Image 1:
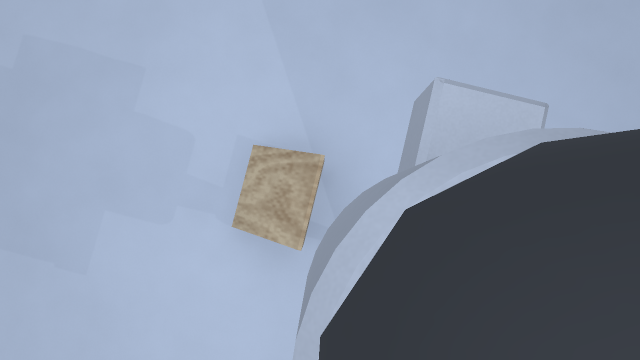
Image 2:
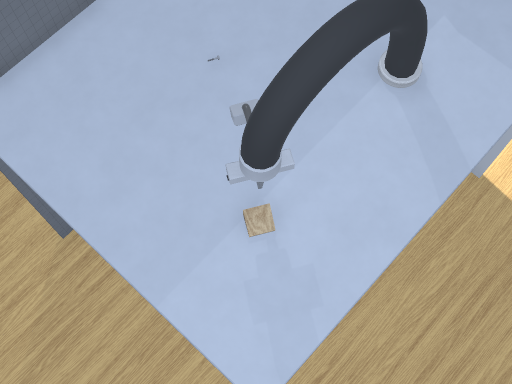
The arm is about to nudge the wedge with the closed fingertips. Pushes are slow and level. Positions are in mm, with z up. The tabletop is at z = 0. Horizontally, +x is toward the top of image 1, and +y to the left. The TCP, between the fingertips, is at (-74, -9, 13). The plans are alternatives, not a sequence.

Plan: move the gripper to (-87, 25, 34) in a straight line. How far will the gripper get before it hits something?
All the way

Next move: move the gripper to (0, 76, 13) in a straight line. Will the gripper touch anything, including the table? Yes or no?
Yes

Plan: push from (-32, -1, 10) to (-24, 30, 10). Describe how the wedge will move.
It slides, and turns counterclockwise by about 15° (seen from above).

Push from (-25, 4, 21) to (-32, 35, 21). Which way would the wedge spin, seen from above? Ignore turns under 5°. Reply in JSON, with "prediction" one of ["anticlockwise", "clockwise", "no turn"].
{"prediction": "anticlockwise"}

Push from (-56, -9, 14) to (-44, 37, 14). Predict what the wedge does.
It slides along with almost no turn.

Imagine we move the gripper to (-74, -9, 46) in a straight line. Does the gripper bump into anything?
No

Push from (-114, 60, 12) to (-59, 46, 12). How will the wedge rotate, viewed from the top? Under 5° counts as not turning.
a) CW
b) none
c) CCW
b

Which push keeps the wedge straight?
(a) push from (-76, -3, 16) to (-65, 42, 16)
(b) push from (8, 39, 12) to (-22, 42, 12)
(b)

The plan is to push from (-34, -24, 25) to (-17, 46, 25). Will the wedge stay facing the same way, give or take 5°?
No.

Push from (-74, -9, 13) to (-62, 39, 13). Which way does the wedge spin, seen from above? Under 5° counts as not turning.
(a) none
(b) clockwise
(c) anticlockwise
b

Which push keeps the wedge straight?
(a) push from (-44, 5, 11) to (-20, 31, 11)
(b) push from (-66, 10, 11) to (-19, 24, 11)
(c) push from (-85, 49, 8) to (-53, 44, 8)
(c)

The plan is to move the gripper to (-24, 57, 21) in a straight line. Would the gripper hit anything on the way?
Yes.

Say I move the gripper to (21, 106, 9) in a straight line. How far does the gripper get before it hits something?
About 43 mm
